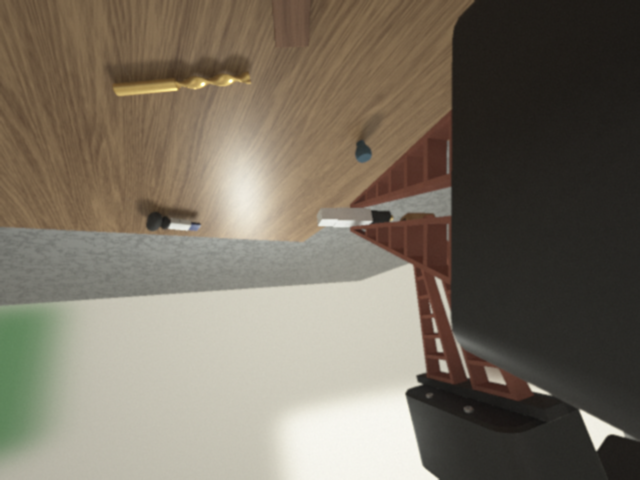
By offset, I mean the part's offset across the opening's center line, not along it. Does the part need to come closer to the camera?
Yes.

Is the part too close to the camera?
No.

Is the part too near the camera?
No

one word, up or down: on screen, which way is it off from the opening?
up

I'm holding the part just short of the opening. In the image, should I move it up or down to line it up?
down
